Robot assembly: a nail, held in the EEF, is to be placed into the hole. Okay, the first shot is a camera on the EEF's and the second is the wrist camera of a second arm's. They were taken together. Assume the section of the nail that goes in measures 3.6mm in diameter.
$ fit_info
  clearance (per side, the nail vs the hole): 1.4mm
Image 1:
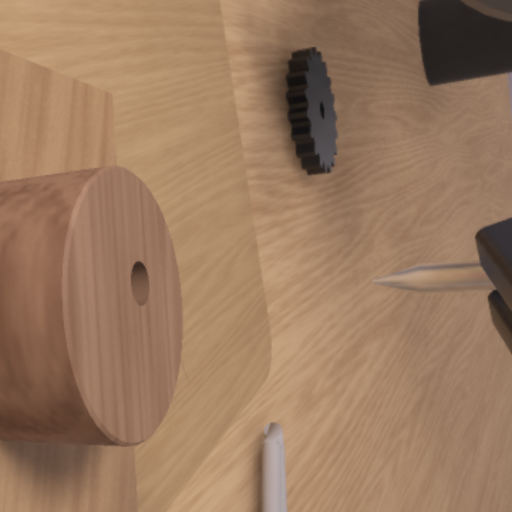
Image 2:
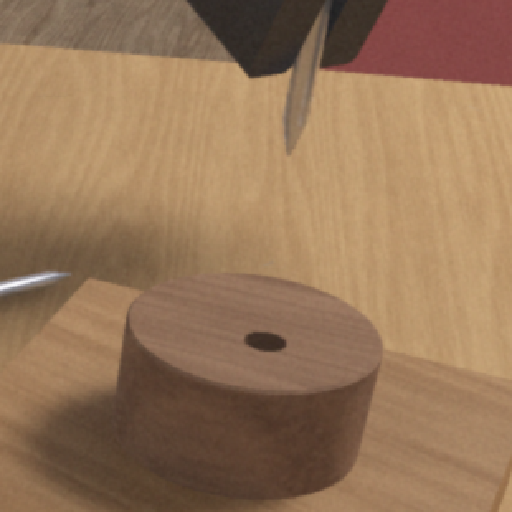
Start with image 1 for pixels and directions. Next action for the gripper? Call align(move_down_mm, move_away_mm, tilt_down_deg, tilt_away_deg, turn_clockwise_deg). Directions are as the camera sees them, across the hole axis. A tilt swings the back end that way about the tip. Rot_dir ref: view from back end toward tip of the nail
align(-1.7, -1.2, 0, 0, 0)
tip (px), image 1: (373, 281)
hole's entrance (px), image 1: (140, 283)
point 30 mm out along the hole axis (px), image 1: (366, 268)
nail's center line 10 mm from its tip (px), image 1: (464, 276)
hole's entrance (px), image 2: (265, 341)
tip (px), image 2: (288, 155)
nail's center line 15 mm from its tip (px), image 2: (308, 53)
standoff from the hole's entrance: 30.4 mm
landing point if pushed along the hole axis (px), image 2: (252, 342)
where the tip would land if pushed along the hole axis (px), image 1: (144, 294)
